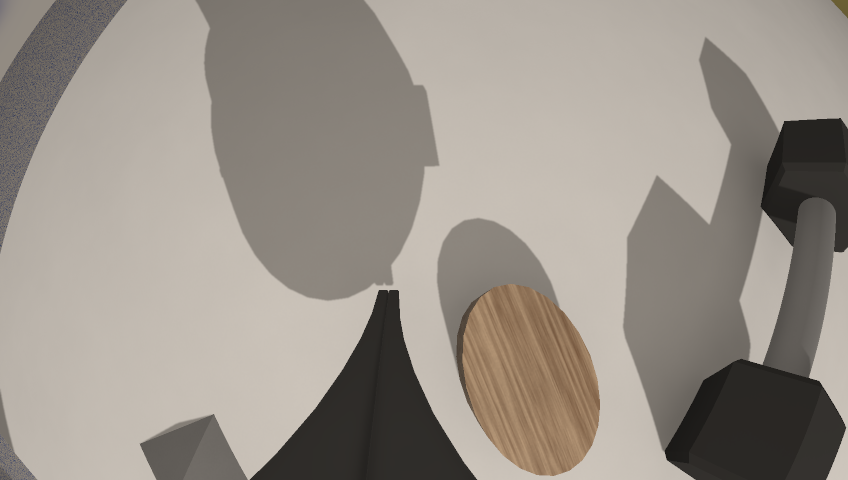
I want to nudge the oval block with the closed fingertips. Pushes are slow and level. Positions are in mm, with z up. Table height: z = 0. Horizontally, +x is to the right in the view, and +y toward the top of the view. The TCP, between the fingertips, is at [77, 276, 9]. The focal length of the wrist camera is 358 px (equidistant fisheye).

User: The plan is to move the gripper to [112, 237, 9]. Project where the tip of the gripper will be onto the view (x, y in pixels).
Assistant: [496, 416]

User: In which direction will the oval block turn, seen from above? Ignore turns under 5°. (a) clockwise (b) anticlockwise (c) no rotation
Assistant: b
